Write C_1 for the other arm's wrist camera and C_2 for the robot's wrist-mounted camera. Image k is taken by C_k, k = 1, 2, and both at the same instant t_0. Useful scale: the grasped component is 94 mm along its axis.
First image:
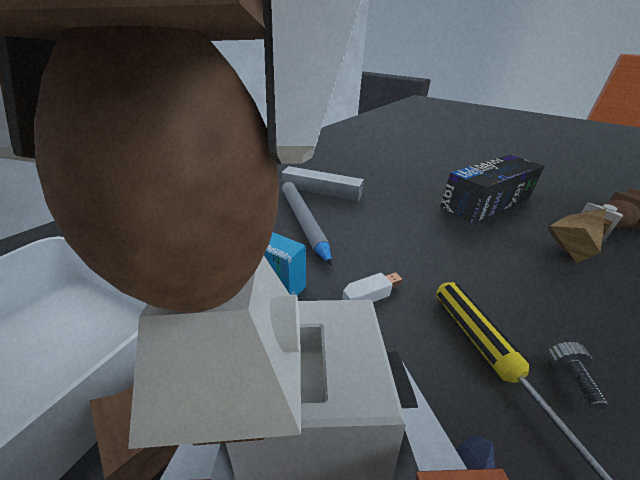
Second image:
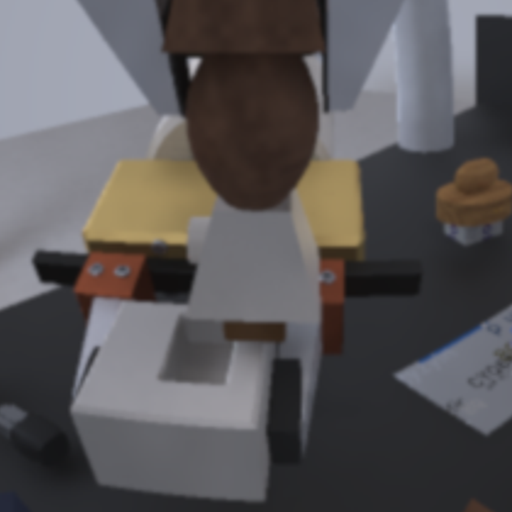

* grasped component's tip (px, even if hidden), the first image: (239, 390)
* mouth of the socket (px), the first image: (295, 358)
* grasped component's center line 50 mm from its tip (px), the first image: (177, 168)
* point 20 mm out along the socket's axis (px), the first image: (291, 297)
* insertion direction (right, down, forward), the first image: [0.00, 0.87, 0.49]
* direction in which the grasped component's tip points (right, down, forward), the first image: [0.03, 0.86, 0.51]
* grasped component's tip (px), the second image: (258, 313)
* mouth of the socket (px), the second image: (201, 346)
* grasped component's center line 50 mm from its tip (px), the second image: (252, 108)
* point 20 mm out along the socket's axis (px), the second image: (191, 274)
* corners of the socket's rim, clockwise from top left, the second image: (182, 314), (239, 317), (225, 383), (160, 378)
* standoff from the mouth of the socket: 2.4 mm
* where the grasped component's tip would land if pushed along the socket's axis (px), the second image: (259, 321)
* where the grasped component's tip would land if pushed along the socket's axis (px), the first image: (240, 397)
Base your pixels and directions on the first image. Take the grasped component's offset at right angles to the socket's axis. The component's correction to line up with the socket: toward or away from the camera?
Away
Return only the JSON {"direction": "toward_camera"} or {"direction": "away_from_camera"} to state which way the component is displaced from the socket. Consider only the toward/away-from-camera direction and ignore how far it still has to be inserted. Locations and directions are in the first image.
{"direction": "toward_camera"}
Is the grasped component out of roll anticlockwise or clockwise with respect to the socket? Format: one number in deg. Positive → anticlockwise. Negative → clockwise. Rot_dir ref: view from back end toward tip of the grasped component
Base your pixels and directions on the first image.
2
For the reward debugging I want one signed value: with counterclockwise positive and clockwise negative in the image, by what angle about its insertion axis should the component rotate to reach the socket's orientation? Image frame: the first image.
-2°
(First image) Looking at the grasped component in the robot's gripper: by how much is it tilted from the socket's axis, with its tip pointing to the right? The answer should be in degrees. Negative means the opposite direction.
2
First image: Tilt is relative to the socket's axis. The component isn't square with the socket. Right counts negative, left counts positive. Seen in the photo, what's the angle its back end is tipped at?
2°
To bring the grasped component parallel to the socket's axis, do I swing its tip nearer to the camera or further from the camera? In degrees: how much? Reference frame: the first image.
nearer, 1°
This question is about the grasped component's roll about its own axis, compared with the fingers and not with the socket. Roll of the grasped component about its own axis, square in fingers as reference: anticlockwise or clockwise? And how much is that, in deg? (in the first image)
0°
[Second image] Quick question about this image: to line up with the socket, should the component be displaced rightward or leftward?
It should be displaced leftward.
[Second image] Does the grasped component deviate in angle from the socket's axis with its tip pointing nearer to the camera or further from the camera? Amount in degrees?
nearer, 1°
